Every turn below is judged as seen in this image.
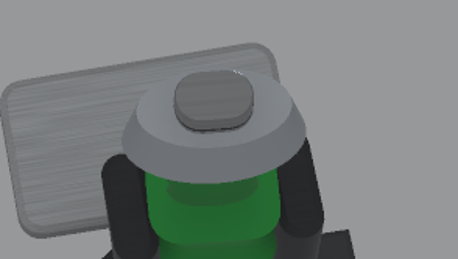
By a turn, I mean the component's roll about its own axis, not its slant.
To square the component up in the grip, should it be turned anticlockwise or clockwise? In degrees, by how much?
5 degrees anticlockwise
